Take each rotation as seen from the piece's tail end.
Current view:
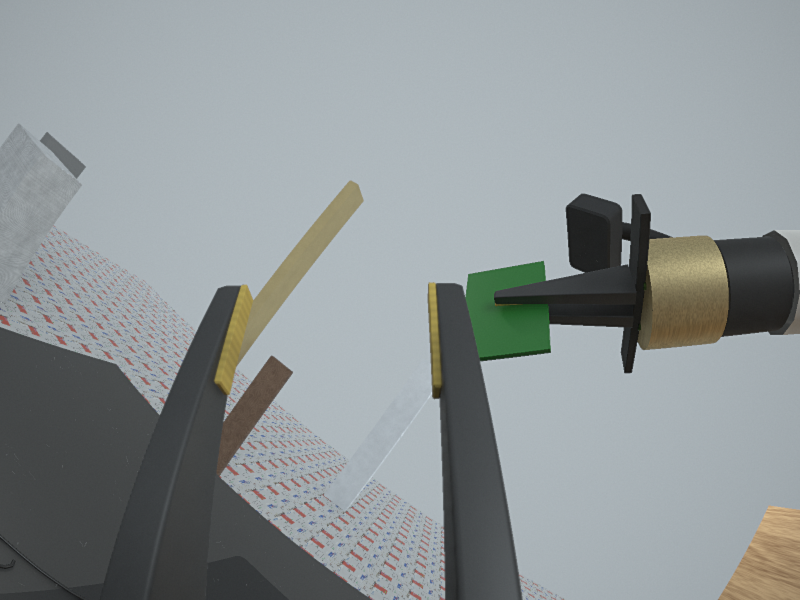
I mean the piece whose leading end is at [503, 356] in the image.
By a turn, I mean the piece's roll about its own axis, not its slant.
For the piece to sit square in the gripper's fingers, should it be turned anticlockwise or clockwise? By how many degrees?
Anticlockwise, 6 degrees
